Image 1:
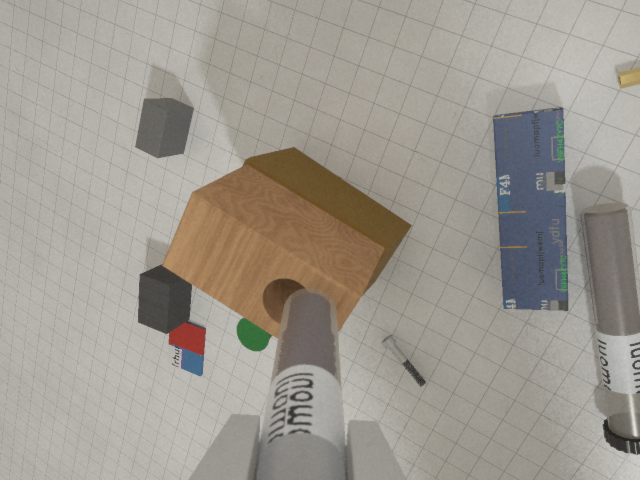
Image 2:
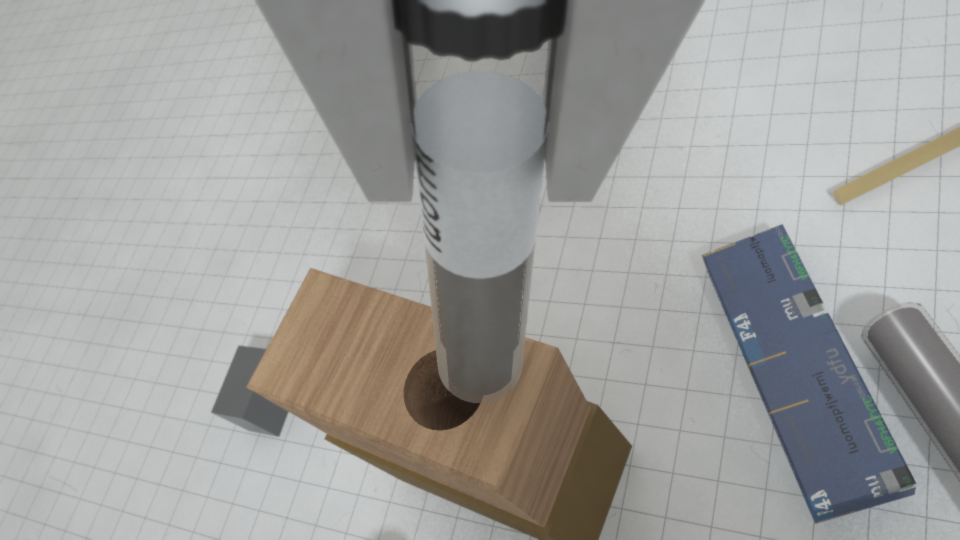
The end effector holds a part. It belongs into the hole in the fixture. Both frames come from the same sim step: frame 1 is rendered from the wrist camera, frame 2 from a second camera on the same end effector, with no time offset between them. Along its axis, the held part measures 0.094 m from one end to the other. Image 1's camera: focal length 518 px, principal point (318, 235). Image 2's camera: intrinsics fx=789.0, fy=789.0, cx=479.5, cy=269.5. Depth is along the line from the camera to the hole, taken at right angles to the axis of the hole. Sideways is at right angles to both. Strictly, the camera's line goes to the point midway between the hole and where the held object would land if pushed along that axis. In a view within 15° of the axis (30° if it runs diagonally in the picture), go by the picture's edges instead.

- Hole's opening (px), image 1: (287, 302)
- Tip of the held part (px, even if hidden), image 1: (309, 311)
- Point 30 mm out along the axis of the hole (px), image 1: (250, 351)
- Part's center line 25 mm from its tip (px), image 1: (307, 350)
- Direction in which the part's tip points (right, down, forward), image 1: [0.01, -0.27, 0.96]
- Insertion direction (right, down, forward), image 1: [0.28, -0.33, 0.90]
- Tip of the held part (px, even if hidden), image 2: (479, 365)
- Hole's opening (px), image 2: (443, 388)
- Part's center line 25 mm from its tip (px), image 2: (479, 303)
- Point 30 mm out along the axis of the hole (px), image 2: (389, 335)
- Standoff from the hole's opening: 5.9 mm
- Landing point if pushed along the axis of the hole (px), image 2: (487, 375)
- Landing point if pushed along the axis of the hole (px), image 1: (315, 303)
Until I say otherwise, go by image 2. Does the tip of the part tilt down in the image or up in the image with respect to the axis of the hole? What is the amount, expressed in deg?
5° down
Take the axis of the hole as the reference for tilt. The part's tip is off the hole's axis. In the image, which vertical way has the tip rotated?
Down
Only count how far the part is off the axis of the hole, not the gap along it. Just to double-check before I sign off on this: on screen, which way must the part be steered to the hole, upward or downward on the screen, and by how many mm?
Downward, 1.9 mm
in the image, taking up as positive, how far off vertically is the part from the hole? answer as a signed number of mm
+1.9 mm
